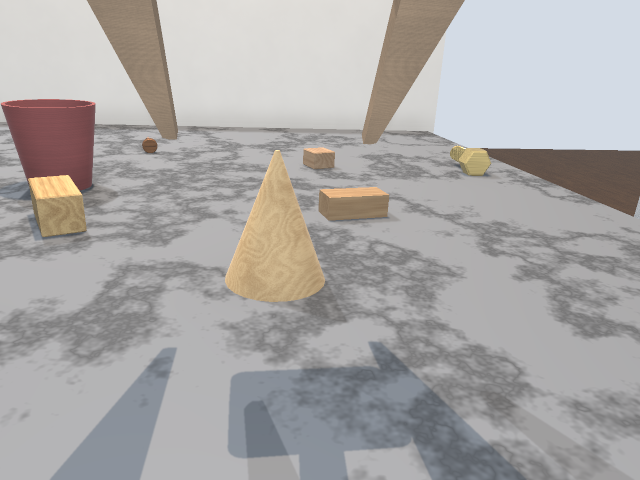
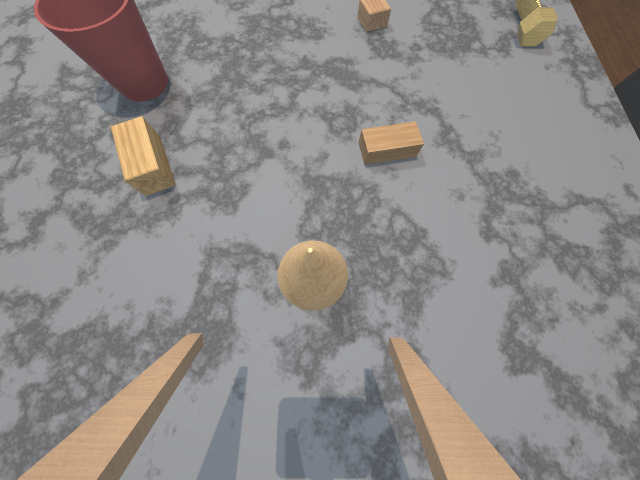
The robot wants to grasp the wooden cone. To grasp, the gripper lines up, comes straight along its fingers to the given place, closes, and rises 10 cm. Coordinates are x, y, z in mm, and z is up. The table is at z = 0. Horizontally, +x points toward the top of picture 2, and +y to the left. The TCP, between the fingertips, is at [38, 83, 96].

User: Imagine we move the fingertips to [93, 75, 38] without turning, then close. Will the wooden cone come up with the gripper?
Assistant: Yes
